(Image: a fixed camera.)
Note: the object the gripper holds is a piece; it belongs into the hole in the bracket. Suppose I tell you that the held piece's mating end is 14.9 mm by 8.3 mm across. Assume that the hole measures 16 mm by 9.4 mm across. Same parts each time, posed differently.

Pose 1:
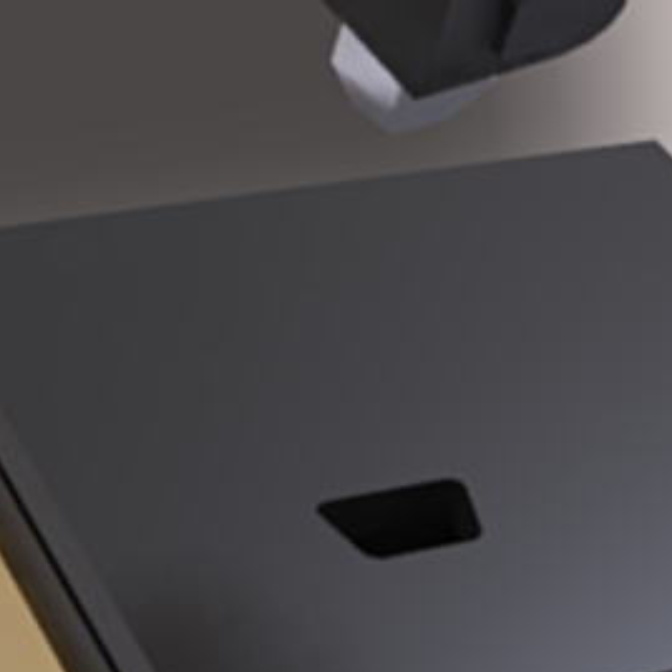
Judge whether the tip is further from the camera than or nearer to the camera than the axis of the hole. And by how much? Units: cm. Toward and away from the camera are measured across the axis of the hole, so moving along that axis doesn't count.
further, 1.12 cm
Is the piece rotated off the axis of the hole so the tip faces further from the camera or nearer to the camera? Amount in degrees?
further, 8.1°
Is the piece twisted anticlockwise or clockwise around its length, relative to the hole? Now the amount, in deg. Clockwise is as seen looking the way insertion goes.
anticlockwise, 13.1°

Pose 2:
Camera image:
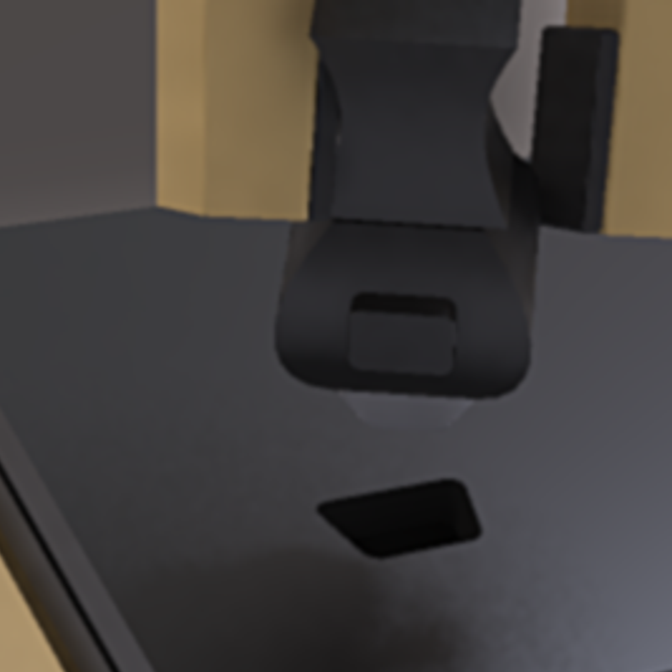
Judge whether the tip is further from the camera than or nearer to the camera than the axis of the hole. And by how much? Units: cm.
further, 0.09 cm
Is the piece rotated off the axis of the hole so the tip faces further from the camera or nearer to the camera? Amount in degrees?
further, 8.5°
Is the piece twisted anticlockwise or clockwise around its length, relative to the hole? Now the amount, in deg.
clockwise, 30.4°

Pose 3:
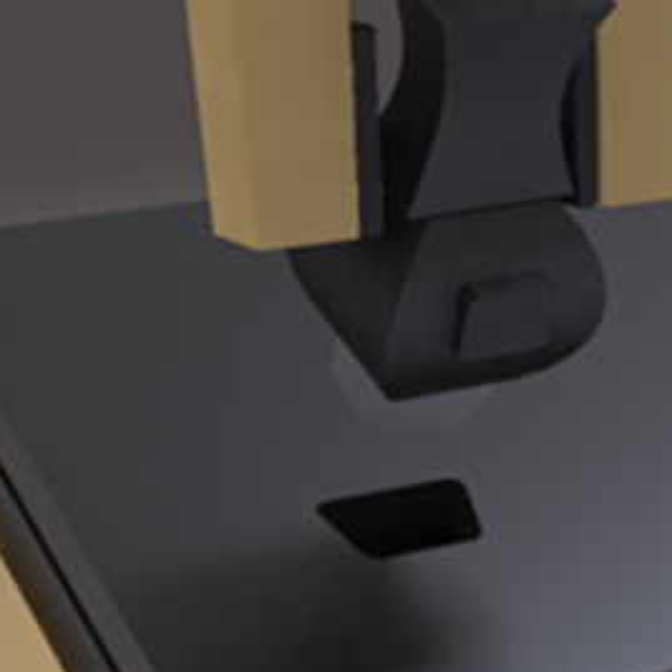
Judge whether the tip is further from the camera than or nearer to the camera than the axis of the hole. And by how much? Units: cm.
further, 0.19 cm
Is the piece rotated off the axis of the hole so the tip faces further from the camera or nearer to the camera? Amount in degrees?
further, 0.3°
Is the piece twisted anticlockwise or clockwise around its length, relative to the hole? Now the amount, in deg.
anticlockwise, 1.2°

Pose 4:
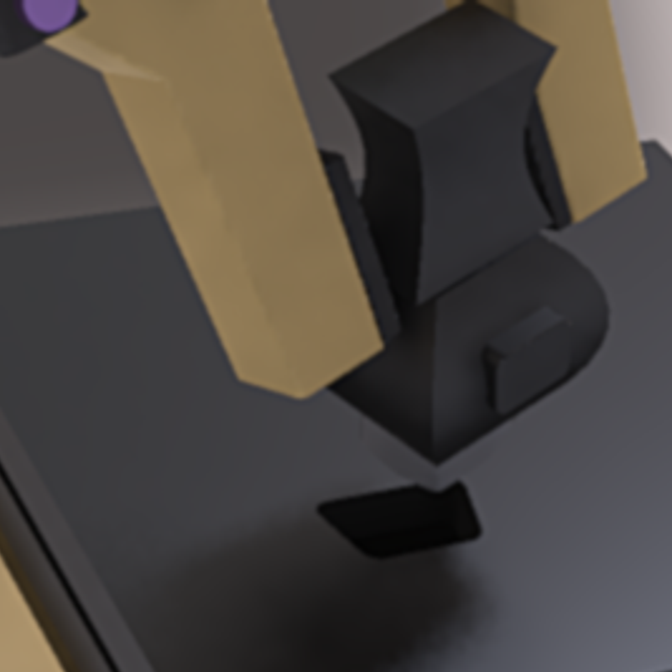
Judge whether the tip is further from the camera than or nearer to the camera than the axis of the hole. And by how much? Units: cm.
further, 0.46 cm
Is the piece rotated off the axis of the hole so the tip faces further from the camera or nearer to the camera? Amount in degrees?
further, 6.4°
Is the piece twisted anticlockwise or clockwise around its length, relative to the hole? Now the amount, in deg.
anticlockwise, 16.5°

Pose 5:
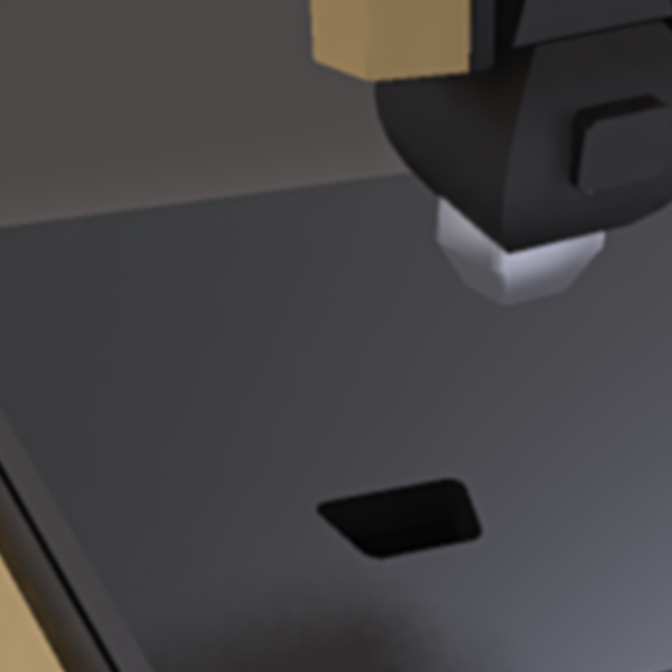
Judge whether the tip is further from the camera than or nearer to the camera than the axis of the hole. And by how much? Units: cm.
further, 0.36 cm
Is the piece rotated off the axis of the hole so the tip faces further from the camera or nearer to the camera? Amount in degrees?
nearer, 3.2°
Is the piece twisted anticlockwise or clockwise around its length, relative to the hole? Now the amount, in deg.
anticlockwise, 5.6°

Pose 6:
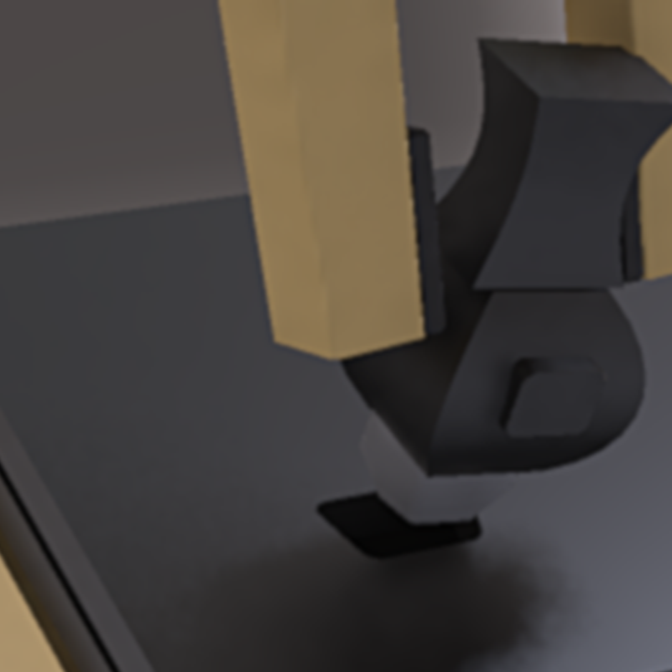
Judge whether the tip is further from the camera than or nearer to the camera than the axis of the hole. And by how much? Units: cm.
nearer, 0.09 cm
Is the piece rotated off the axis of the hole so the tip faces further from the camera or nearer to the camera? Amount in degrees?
nearer, 7.7°
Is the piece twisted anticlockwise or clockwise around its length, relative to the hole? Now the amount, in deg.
anticlockwise, 1.6°
